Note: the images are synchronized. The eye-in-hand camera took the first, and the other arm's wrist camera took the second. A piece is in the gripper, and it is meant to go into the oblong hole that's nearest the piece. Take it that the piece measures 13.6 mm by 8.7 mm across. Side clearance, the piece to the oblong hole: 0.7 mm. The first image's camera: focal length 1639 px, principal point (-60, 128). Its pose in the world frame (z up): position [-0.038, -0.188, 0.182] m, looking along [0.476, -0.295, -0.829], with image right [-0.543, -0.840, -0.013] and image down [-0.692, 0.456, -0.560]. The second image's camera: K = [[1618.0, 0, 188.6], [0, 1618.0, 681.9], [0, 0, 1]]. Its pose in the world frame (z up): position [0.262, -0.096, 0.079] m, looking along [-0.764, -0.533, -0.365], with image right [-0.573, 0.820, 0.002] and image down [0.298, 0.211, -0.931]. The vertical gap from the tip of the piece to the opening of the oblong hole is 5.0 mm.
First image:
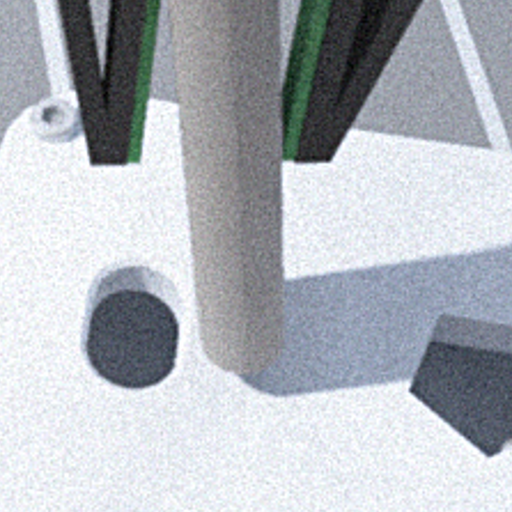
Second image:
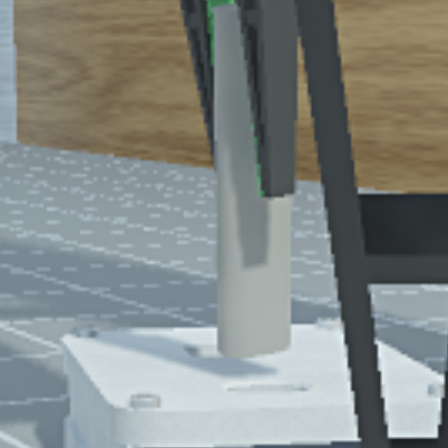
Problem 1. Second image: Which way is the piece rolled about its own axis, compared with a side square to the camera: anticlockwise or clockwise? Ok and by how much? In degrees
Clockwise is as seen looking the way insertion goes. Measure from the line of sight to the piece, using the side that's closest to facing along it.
Anticlockwise, 25 deg
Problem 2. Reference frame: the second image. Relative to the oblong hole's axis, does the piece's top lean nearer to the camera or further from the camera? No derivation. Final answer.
Nearer
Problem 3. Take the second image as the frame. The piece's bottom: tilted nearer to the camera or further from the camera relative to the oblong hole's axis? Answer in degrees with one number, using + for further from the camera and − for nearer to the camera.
10
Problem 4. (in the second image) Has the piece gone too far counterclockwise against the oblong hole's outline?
Yes
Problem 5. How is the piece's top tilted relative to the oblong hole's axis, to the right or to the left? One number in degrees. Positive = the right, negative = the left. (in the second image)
-1
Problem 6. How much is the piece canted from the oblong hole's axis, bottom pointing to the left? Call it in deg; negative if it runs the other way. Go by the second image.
-1
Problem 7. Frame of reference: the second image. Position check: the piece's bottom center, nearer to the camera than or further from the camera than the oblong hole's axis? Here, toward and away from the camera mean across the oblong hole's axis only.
Further
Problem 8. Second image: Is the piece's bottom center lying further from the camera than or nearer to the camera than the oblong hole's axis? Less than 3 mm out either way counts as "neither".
Further
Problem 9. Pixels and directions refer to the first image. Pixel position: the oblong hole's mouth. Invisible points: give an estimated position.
(136, 323)
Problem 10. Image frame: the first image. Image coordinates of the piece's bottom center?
(239, 317)
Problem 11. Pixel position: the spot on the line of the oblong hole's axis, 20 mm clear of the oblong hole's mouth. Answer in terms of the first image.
(153, 228)
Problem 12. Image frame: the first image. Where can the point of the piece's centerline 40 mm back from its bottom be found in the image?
(225, 68)
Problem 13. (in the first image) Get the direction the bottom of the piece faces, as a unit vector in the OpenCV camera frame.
[0.17, 0.62, 0.76]
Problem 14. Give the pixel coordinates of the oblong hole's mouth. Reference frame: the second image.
(267, 386)
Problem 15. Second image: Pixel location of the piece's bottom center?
(253, 347)
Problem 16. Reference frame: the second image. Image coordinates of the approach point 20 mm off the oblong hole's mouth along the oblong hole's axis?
(269, 270)
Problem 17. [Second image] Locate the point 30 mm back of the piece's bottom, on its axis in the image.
(253, 180)
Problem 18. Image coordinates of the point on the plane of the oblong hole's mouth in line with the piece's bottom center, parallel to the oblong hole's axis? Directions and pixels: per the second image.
(253, 375)
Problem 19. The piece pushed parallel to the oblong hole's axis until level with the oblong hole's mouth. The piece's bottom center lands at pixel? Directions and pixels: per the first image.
(233, 339)
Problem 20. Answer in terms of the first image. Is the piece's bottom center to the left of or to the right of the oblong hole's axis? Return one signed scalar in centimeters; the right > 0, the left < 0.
1.04
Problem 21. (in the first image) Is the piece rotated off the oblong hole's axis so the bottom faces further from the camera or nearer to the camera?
Nearer
